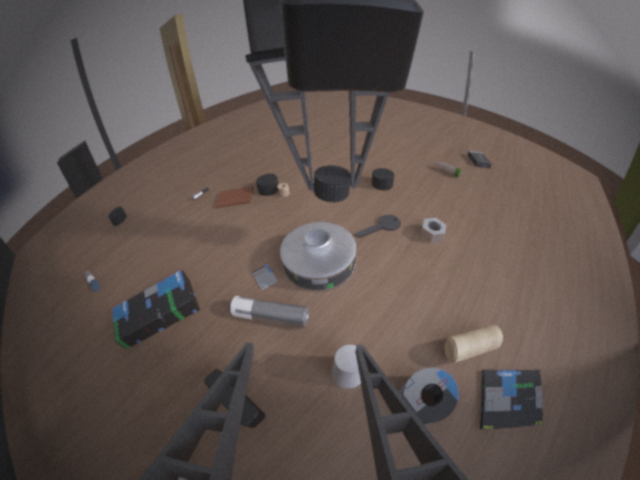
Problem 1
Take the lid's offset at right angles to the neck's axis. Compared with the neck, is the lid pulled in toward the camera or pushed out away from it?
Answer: Pushed out
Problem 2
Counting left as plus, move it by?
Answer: 16 mm
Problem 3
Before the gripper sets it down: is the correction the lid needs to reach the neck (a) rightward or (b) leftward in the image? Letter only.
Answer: b
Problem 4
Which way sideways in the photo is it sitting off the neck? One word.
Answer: right
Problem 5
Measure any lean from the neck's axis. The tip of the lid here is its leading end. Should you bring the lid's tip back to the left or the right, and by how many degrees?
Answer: The right, 6°
